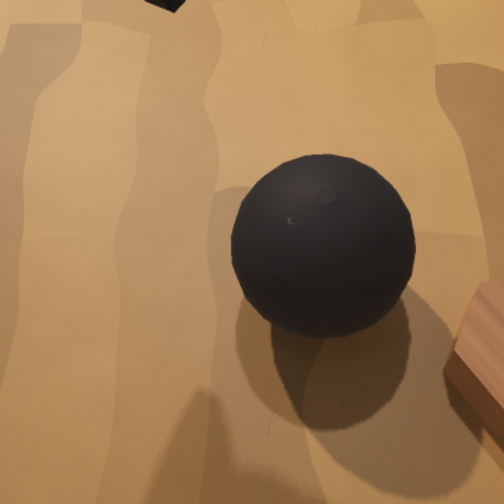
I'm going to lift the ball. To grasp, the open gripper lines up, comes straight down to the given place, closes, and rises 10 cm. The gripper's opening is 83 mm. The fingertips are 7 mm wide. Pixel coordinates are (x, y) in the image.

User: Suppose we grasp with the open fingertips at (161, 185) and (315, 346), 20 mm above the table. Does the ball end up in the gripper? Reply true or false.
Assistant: false
